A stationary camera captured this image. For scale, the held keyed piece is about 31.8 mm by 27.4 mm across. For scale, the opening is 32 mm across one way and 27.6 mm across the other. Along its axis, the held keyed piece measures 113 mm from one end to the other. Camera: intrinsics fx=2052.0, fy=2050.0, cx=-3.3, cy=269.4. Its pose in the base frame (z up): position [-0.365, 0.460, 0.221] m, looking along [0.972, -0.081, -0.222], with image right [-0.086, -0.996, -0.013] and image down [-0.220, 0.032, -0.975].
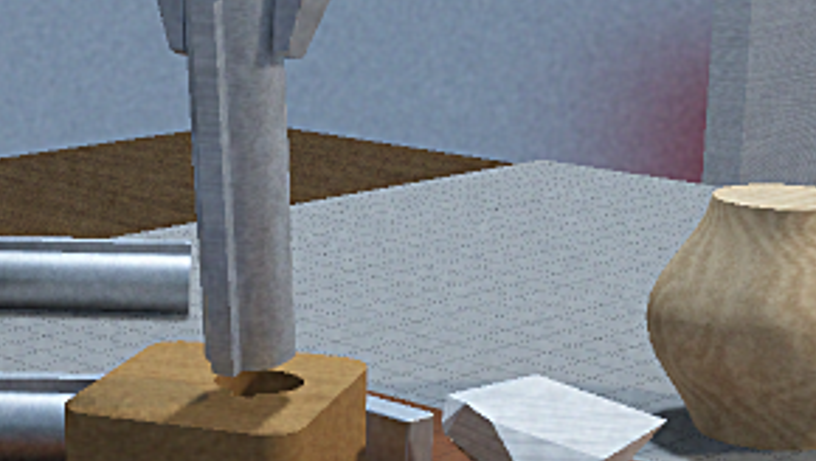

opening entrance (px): (259, 381)
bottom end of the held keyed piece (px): (250, 351)
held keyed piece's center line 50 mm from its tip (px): (242, 195)
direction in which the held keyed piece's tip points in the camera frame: [0.09, 0.92, 0.37]
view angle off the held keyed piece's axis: 65.2 deg
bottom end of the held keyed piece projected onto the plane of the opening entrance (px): (249, 395)
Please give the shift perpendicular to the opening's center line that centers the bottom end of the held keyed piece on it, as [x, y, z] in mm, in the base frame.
[14.8, -6.0, 0.0]
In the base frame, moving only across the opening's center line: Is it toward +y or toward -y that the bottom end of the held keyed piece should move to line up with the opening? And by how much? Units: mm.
-y, 6 mm
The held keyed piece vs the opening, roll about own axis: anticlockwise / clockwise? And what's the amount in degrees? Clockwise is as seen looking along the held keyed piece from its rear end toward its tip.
clockwise, 8.0 deg
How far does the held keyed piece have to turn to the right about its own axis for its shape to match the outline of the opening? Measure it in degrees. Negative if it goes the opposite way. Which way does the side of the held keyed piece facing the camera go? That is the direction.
8.0
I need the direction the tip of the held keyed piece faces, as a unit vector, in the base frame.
[0.15, -0.09, -0.98]
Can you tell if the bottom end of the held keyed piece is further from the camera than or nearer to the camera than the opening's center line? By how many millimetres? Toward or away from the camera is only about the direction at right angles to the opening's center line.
Unclear from this view: probably between 25 mm nearer and 11 mm nearer. A closer look or another angle would help.
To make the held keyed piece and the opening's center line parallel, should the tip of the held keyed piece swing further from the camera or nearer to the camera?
nearer
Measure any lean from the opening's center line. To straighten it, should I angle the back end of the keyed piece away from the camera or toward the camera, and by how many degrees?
Away from the camera, 9.8 degrees
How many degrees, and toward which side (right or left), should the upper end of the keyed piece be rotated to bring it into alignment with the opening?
3.3° to the right
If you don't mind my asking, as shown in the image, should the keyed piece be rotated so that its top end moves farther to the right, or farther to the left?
Its top end should move 3.3° farther to the right.
